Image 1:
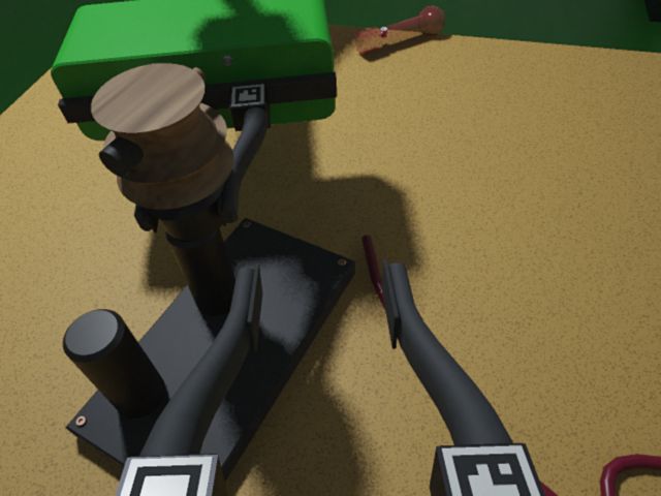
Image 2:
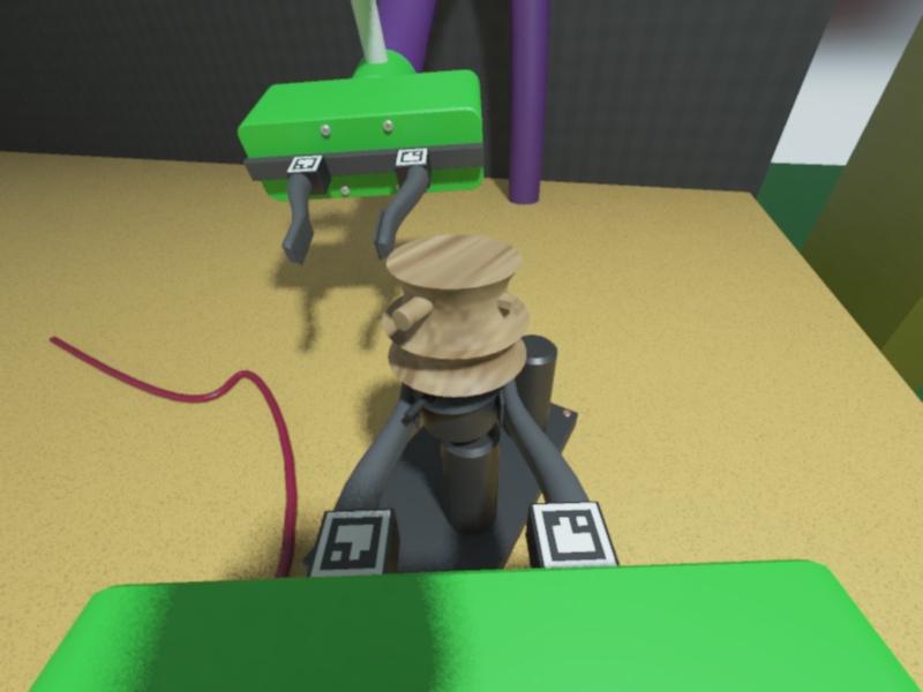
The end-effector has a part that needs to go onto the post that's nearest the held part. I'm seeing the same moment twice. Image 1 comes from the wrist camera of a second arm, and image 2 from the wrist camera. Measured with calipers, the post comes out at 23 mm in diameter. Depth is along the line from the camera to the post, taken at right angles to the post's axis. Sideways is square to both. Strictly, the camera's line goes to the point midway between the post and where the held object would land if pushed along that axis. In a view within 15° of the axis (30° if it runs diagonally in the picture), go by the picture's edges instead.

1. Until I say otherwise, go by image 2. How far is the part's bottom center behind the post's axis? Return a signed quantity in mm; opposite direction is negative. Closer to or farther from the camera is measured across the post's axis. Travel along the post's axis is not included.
1.4
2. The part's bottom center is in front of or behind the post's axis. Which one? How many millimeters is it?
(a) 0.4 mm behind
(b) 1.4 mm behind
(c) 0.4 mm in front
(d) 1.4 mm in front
b
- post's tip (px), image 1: (190, 225)
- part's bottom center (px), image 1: (195, 216)
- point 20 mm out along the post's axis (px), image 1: (178, 192)
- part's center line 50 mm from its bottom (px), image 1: (158, 122)
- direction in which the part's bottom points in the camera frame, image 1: [0.06, 0.62, 0.79]
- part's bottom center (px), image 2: (459, 414)
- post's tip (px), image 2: (469, 429)
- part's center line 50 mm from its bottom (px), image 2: (455, 293)
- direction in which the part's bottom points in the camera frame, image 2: [0.02, 0.82, 0.58]
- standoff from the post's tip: 6.9 mm
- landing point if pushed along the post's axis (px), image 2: (459, 426)
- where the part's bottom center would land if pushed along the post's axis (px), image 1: (199, 226)
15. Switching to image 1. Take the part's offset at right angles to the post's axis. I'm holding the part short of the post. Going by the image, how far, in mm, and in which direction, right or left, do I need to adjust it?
3.2 mm, left
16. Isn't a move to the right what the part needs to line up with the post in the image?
No
